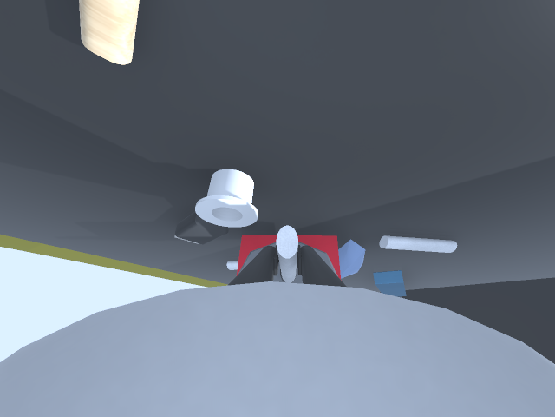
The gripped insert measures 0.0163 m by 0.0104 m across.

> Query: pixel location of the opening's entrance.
(288, 271)
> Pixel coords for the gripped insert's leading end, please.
(288, 271)
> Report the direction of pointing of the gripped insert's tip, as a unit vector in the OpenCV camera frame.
[0.01, 0.49, 0.87]
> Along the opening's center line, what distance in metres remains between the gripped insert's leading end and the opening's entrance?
Can't tell exactly when looking along the axis: roughly 0.0000 to 0.0070 m. A look from the side would help.
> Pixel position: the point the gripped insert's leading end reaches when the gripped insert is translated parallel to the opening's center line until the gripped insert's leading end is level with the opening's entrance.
(288, 271)
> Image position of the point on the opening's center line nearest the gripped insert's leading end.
(288, 271)
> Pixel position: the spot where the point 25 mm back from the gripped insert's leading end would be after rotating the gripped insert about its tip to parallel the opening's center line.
(288, 261)
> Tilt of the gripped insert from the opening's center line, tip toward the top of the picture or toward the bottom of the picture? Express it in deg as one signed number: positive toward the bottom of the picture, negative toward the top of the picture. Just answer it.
-1
